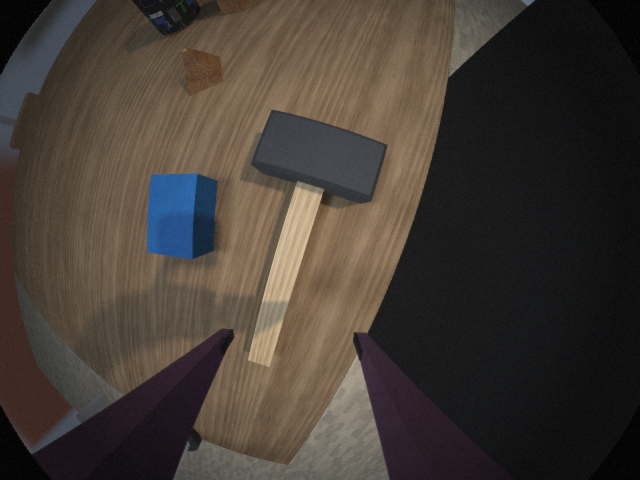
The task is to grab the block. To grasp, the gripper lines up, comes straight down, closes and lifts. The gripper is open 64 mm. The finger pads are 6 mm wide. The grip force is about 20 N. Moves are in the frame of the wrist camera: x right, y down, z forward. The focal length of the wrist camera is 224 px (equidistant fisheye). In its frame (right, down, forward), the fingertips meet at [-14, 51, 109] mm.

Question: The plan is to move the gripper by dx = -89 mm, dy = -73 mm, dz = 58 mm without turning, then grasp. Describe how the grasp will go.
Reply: A finger hits the block on the way in.

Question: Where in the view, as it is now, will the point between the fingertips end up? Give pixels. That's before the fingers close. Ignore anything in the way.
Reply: [196, 213]
